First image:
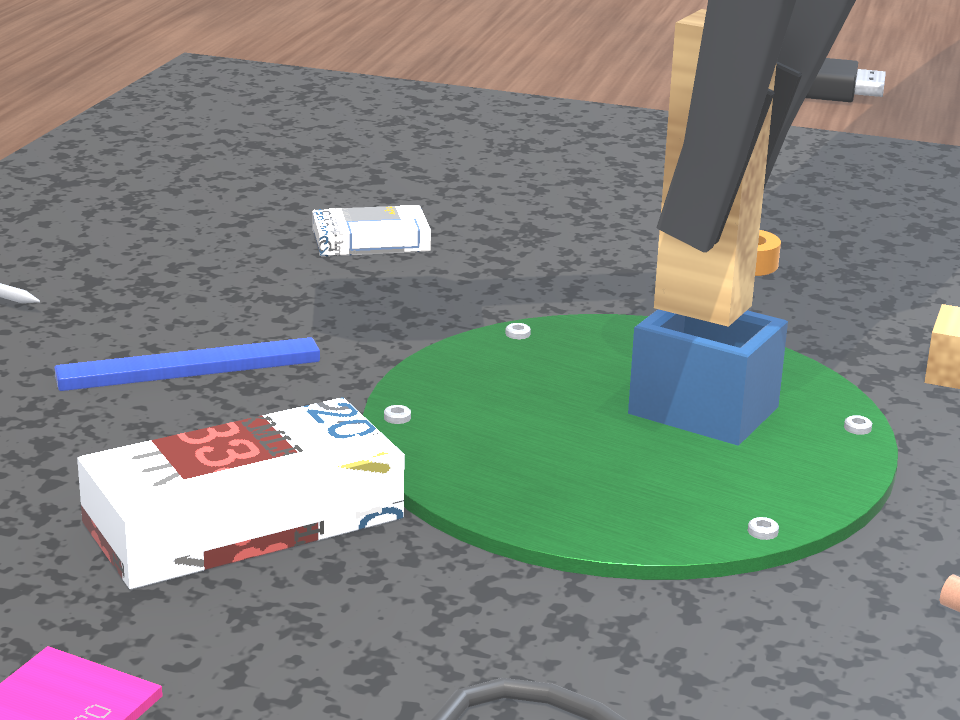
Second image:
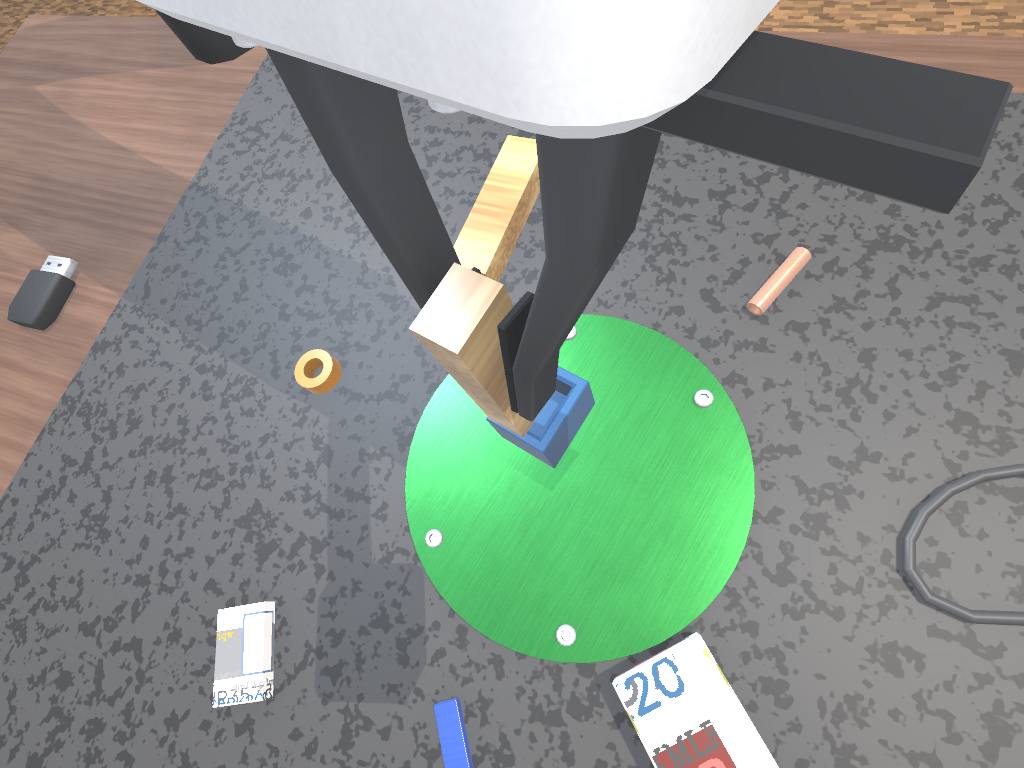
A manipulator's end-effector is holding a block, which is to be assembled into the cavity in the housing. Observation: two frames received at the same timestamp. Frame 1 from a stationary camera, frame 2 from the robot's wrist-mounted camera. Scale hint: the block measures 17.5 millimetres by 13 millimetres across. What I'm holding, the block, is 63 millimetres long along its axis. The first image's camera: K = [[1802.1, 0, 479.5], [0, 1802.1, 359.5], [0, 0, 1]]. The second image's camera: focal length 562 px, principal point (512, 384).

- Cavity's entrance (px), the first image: (711, 322)
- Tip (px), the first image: (702, 307)
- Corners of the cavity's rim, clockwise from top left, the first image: (657, 323), (686, 301), (765, 321), (738, 345)
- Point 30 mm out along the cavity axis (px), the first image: (723, 191)
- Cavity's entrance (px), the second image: (536, 400)
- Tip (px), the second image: (521, 403)
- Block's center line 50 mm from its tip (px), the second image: (474, 333)
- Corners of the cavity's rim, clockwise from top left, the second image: (533, 365), (572, 385), (539, 437), (501, 414)
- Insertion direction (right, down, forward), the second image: [0.23, 0.35, 0.91]
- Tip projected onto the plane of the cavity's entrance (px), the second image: (522, 405)
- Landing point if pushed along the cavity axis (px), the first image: (702, 314)
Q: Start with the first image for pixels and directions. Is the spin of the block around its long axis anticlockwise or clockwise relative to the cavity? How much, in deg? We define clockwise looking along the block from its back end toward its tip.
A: Anticlockwise, 1°
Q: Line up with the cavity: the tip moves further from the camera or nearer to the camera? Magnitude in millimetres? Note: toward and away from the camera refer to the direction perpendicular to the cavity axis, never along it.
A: Nearer, 4 mm
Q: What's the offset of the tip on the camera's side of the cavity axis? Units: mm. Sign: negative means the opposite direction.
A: -4
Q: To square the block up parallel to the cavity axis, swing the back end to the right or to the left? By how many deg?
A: 0°
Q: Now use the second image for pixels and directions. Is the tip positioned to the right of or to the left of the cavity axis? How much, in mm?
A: Left, 5 mm
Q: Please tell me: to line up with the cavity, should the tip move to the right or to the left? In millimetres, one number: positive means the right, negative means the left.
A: 5
